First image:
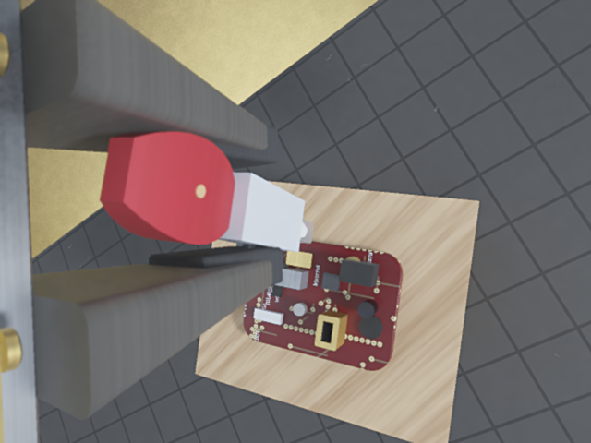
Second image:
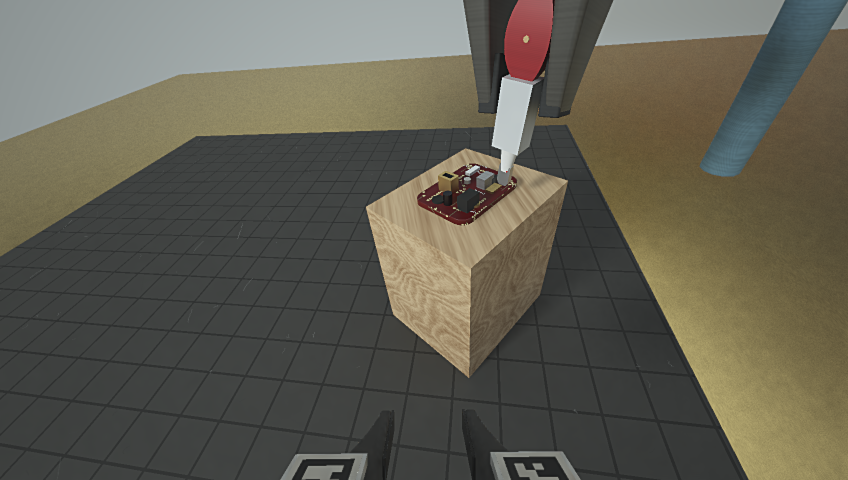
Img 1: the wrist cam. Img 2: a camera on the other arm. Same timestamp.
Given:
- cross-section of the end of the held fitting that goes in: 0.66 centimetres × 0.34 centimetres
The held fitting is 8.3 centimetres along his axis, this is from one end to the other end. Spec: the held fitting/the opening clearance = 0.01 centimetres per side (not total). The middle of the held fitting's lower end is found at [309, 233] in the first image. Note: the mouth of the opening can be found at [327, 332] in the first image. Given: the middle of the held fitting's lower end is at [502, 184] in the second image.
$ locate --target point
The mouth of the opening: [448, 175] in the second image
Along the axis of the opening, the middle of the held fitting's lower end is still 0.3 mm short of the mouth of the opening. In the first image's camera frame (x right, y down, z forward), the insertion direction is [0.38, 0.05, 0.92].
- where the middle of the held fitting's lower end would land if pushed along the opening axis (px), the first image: [310, 233]
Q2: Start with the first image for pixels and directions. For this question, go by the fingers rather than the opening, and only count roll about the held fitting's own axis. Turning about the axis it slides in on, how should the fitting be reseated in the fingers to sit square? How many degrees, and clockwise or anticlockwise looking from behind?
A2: 6 degrees anticlockwise
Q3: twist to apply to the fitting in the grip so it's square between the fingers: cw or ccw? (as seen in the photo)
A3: ccw
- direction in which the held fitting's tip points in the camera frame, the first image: [0.38, 0.15, 0.91]
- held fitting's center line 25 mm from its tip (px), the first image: [278, 223]
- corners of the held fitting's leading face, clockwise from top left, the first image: [307, 227], [313, 228], [312, 240], [306, 239]
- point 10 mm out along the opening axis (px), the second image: [447, 159]
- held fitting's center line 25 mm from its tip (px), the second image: [511, 141]
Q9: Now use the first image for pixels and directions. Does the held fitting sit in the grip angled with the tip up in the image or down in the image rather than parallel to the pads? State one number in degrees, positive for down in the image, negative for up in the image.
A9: +10
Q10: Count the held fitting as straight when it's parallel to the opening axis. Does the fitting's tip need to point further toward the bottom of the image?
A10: No
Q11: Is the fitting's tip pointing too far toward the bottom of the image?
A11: Yes
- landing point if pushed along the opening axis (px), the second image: [502, 184]
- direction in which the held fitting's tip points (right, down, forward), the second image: [0.01, 0.71, 0.70]
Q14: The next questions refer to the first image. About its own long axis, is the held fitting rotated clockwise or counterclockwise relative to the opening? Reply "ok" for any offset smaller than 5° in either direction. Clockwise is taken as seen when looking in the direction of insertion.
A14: ok
